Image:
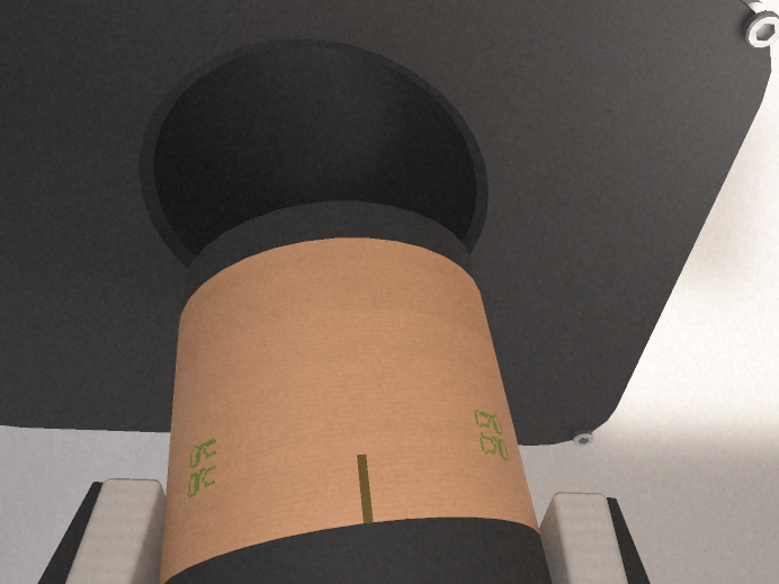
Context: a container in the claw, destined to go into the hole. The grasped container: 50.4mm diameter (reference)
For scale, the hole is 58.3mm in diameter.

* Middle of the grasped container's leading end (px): (332, 287)
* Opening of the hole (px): (316, 204)
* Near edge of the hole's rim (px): (335, 54)
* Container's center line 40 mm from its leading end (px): (352, 520)
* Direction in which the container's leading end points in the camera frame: [-0.15, -0.79, 0.59]
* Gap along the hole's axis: 11.3 mm
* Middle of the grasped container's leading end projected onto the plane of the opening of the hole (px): (337, 246)
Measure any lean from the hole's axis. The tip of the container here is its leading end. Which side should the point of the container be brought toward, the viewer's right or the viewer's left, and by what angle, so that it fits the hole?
The viewer's right, 10°
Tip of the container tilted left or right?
Left
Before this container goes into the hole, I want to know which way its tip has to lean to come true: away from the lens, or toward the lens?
Away from the lens
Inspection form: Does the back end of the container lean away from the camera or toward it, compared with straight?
The back end leans 11° away from the camera.
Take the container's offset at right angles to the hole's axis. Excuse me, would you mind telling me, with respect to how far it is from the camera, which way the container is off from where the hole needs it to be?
Too far from the camera
